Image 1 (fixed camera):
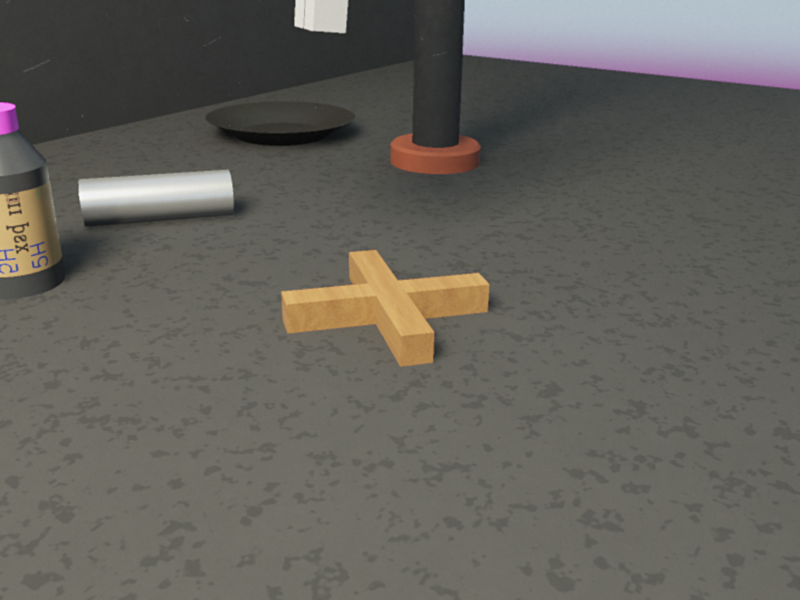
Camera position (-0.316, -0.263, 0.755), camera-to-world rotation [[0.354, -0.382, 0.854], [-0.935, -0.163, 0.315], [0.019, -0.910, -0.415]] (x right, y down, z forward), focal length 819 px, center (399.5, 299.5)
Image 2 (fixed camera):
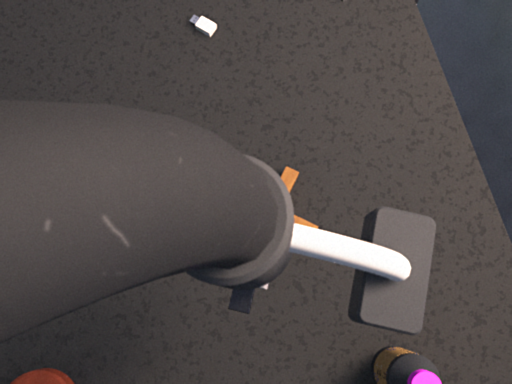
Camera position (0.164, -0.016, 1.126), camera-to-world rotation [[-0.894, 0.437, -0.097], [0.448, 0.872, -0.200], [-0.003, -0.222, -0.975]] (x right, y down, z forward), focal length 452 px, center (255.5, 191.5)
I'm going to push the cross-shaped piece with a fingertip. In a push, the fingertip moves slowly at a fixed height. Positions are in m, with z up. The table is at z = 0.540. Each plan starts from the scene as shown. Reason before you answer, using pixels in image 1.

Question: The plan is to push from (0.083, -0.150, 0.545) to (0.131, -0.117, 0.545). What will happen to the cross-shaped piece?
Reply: Center of mass: (386, 302)
Path: (454, 334) to (427, 293)
Looking along the push, its line passes 0.030 m right of the center of mass.
Pushing on the right turns it counterclockwise.
Answer: It slides, and turns counterclockwise by about 30° (seen from above).

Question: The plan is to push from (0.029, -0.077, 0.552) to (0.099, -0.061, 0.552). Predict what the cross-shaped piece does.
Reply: Center of mass: (386, 302)
Path: (295, 342) to (325, 288)
Looking along the push, its line passes 0.039 m left of the center of mass.
Pushing on the left turns it clockwise.
Answer: It slides, and turns clockwise by about 35° (seen from above).

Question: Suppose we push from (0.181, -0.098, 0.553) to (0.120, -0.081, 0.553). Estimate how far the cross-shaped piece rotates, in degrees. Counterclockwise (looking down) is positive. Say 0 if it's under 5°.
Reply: Center of mass: (386, 302)
Path: (425, 251) to (368, 279)
Looking along the push, its line passes 0.024 m right of the center of mass.
Pushing on the right turns it counterclockwise.
Answer: 21

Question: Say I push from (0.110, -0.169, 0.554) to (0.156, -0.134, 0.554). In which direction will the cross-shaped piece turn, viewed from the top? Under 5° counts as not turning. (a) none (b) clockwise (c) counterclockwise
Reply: Center of mass: (386, 302)
Path: (500, 307) to (466, 270)
Looking along the push, its line passes 0.060 m right of the center of mass.
Pushing on the right turns it counterclockwise.
Answer: c
